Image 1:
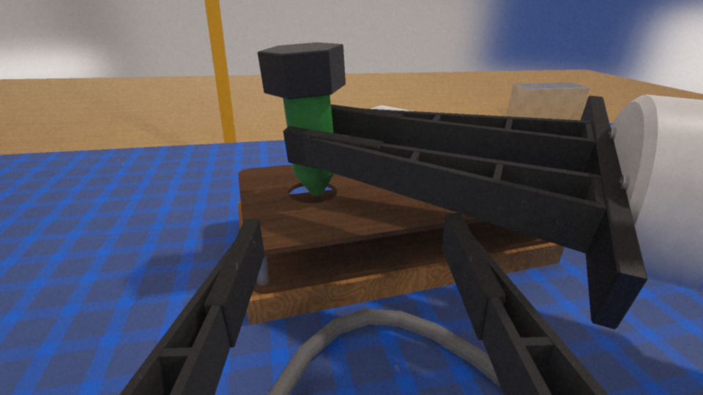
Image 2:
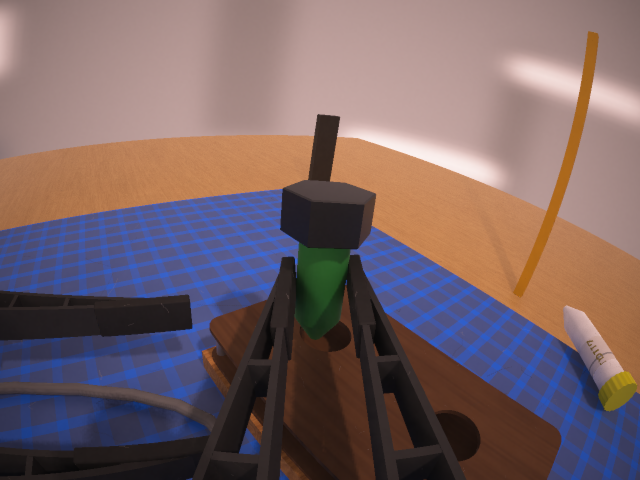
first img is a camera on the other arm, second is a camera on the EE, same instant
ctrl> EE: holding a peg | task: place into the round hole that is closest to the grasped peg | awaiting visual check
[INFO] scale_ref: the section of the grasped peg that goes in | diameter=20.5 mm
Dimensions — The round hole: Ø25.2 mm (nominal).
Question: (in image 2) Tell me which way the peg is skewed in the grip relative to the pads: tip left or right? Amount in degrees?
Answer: left, 7°
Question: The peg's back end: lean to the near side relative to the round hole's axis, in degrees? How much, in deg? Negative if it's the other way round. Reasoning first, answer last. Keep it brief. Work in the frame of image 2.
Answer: If it were straight, the peg would be seen about 47° from end-on
It's seen about 51° from end-on
Its back end leans 51 - 47 = 4° to the far side, so its tip points to the near side
=> -4
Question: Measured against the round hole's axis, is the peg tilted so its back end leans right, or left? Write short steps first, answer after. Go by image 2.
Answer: Tip at [314, 335]
50 mm back along its center line: [326, 234]
If it were straight, that would be at [332, 238]
The difference has a component of 7.4 px left
At about 2.62 px/mm, that's 7.4 / 2.62 = 2.8 mm
Its back end leans asin(2.8 / 50) = 3° that way, so its tip points right
=> left
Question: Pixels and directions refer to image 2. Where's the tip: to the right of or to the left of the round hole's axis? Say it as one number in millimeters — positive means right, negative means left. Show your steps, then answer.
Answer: Tip at [314, 335], round hole at [325, 333]
Gap along the axis ≈ 2.8 mm
Pushed straight in, it lands at [314, 340]
Its miss has a component of 10.0 px left
Scale that way ≈ 2.12 px/mm
Offset = 10.0 / 2.12 = 4.7 mm
=> -4.7
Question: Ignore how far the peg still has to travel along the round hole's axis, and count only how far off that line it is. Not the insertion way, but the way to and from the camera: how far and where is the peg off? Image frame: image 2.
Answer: 6.5 mm too close to the camera
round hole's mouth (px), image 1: [312, 191]
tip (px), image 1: [317, 193]
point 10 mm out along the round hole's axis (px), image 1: [312, 173]
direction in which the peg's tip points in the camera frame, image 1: [0.06, 0.88, 0.47]
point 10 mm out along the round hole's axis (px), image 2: [329, 317]
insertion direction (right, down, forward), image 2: [-0.14, 0.89, 0.44]
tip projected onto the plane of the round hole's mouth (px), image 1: [317, 198]
